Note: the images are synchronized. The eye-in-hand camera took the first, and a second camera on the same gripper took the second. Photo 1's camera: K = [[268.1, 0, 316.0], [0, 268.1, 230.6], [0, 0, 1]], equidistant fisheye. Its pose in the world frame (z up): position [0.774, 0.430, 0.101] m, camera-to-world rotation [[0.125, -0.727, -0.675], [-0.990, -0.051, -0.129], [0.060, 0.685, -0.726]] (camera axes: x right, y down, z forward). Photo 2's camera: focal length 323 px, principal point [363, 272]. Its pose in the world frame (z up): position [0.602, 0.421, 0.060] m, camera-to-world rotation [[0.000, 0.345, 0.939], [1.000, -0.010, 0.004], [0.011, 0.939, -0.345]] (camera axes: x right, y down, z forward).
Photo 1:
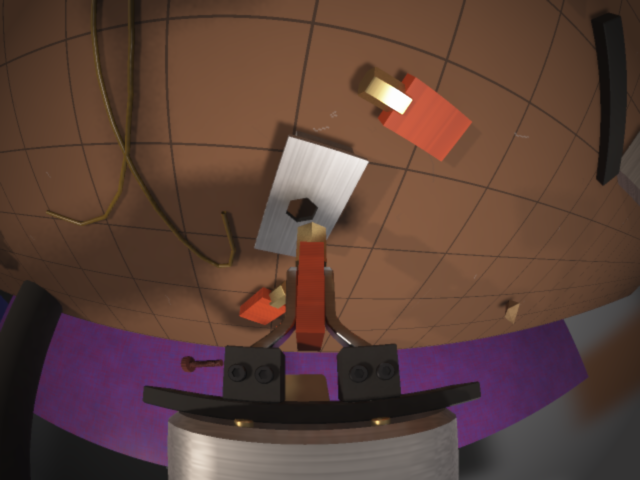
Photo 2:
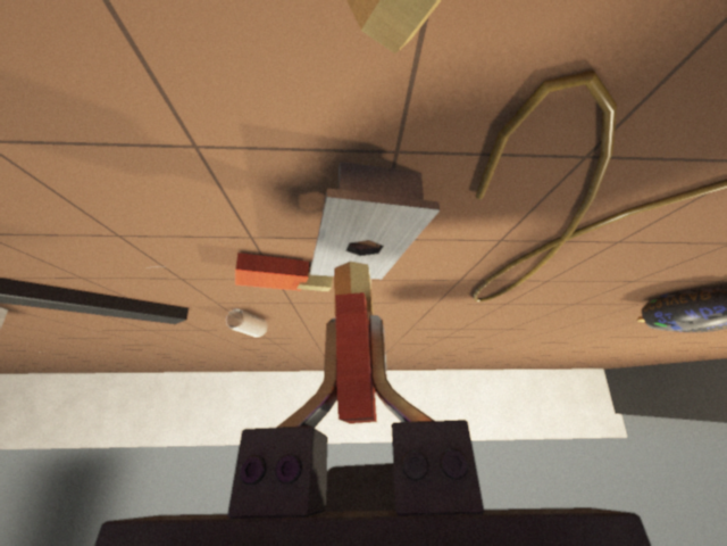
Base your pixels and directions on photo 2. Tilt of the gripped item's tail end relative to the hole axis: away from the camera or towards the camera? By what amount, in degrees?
towards, 8°
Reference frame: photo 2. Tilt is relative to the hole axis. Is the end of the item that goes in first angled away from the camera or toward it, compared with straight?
away
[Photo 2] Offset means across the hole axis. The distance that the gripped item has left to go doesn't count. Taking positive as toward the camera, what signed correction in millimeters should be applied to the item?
-3.4 mm
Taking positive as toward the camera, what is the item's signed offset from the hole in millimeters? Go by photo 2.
+3.4 mm
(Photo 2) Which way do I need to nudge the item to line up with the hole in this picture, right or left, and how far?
Right, 4.1 mm
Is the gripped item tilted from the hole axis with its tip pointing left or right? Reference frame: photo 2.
left
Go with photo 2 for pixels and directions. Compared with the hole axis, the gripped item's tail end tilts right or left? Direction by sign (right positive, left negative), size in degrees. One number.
3
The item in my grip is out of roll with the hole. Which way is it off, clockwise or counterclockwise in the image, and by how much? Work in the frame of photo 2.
Counterclockwise, by 18°.
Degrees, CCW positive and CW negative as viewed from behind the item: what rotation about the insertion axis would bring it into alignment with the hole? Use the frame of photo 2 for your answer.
-18°
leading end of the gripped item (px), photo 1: [311, 231]
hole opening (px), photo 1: [301, 210]
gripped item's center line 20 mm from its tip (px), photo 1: [310, 275]
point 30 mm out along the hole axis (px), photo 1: [303, 266]
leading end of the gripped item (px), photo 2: [352, 270]
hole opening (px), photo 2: [364, 248]
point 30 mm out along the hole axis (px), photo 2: [365, 335]
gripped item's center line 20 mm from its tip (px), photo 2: [355, 329]
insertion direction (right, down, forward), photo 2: [-0.01, -0.94, 0.34]
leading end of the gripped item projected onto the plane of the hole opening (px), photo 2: [352, 244]
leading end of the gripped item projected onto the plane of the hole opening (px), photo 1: [310, 217]
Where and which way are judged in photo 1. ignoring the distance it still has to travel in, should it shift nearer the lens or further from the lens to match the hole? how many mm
nearer the lens, 3.9 mm
